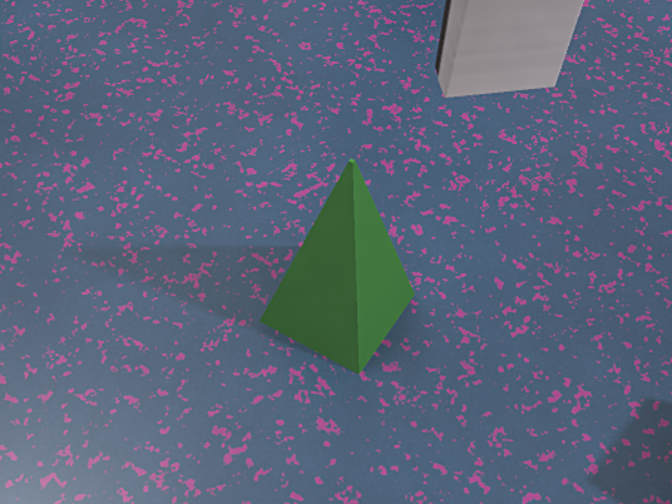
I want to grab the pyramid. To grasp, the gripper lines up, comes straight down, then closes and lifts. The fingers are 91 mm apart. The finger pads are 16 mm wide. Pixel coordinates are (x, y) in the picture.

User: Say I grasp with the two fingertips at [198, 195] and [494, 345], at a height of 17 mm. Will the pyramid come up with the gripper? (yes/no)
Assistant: yes
